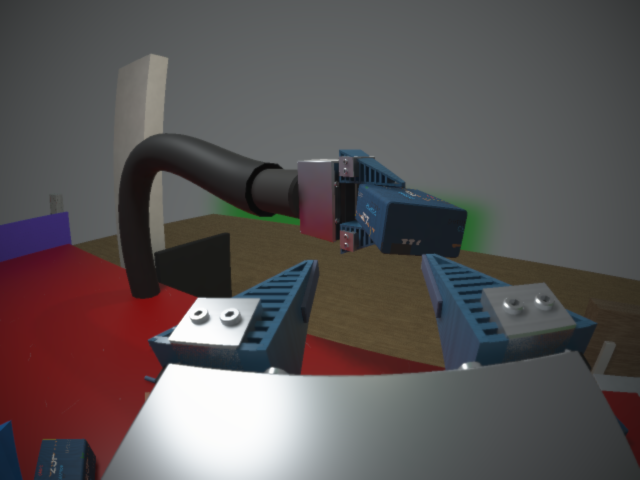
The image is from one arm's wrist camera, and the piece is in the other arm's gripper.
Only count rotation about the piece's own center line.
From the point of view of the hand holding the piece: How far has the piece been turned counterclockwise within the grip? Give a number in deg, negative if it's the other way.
7
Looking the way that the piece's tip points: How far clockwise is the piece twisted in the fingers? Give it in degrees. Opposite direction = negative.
-7
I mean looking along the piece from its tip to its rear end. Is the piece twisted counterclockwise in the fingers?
no
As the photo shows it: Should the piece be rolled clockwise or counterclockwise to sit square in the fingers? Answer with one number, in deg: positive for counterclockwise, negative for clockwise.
7
